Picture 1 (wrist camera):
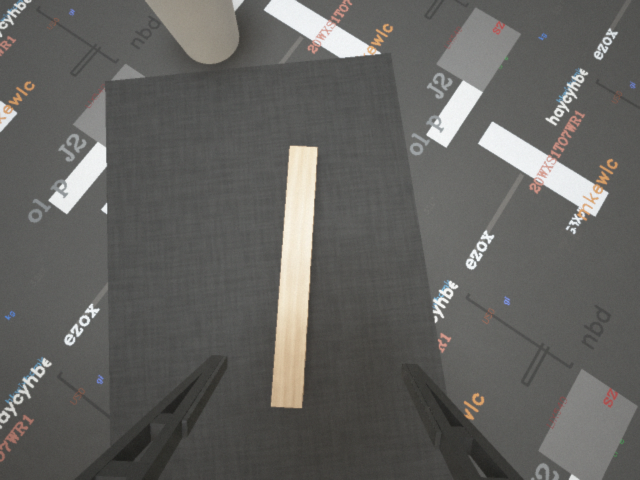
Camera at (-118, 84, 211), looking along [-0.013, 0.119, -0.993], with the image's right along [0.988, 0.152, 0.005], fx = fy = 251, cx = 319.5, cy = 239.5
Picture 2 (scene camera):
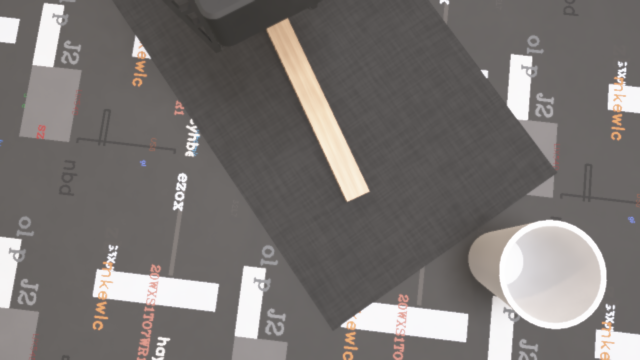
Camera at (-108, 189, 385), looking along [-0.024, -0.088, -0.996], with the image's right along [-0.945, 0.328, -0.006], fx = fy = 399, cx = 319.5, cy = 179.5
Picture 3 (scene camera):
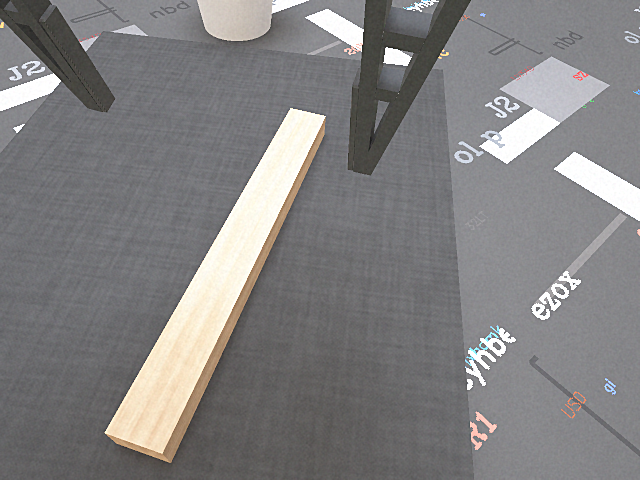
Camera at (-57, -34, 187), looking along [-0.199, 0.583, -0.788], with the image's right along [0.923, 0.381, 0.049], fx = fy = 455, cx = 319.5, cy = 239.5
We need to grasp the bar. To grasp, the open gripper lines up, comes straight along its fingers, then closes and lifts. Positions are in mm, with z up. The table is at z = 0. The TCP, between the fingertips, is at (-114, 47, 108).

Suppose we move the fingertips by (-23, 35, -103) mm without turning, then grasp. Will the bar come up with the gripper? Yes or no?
Yes

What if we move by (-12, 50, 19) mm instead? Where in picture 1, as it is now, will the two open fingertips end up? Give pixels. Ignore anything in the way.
(202, 224) and (400, 233)

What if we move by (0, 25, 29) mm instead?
(208, 306) and (443, 317)

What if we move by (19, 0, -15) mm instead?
(280, 356) and (431, 362)

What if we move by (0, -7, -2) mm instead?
(226, 378) and (397, 386)

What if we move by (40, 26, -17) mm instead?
(335, 303) and (480, 309)

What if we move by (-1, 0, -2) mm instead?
(226, 358) and (396, 366)

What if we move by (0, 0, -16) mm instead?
(240, 348) and (389, 355)
